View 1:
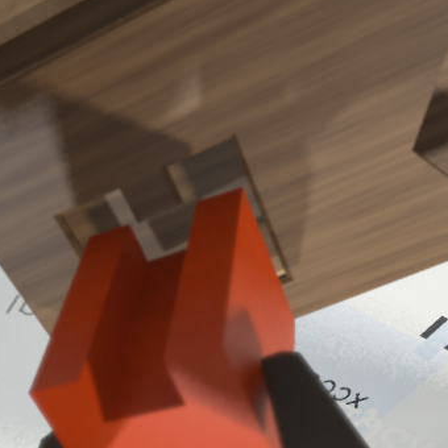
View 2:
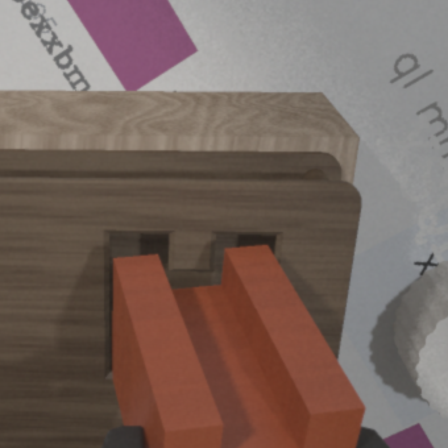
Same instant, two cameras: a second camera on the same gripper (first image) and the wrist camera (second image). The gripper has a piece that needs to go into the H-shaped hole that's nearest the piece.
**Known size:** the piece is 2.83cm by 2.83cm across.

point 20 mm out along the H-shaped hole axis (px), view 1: (192, 318)
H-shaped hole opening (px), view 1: (177, 249)
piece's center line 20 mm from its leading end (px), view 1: (179, 348)
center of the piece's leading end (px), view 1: (192, 279)
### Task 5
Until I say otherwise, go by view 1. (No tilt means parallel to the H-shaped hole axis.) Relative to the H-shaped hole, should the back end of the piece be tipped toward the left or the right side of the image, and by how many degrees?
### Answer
Toward the right side, 13 degrees
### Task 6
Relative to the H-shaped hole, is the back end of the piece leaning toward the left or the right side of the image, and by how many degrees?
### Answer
Toward the left side, 13 degrees
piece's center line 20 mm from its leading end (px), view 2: (215, 386)
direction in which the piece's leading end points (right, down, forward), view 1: [0.21, -0.64, 0.74]
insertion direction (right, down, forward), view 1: [-0.02, -0.68, 0.74]
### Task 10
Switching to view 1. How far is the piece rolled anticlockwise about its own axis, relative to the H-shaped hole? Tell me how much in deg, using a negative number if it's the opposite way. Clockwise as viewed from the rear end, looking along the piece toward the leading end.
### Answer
0
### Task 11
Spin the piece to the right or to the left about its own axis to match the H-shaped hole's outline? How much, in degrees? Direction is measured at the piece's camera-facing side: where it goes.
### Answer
0°
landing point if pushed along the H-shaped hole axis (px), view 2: (185, 297)
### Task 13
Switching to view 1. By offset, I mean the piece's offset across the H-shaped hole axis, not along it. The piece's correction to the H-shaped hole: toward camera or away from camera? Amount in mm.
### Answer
Toward camera, 2.4 mm.
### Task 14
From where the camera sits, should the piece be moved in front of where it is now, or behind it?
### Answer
in front
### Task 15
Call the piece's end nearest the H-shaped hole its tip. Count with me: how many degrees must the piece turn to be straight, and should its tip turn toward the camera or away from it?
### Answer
5 degrees, toward the camera.
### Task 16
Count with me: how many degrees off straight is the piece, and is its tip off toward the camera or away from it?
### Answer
5 degrees, away from the camera.
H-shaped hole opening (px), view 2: (189, 309)
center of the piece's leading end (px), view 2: (186, 314)
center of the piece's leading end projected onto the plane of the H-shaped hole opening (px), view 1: (188, 257)
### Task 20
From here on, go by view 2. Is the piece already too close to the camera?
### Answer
Yes
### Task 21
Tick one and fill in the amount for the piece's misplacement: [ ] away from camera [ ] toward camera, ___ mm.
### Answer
Toward camera, 2.8 mm
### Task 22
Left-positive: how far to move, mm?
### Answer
-0.6 mm
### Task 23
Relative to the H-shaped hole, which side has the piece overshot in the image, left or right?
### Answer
Left
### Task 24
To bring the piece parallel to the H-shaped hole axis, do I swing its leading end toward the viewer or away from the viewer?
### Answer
away
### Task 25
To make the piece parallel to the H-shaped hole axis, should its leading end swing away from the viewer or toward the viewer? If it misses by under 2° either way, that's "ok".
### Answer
away
